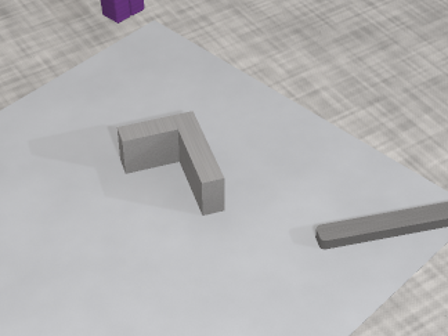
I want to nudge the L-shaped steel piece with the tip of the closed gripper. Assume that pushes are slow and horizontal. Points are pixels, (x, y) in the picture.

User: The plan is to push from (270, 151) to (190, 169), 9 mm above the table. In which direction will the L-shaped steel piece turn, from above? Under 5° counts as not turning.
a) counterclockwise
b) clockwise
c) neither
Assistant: b
